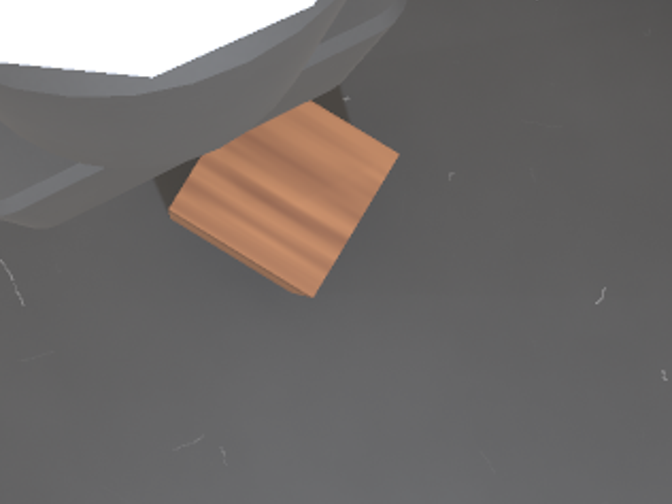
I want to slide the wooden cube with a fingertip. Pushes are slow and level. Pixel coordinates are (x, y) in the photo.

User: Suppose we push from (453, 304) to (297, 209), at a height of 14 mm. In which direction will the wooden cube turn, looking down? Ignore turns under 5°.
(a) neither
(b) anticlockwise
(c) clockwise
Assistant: a
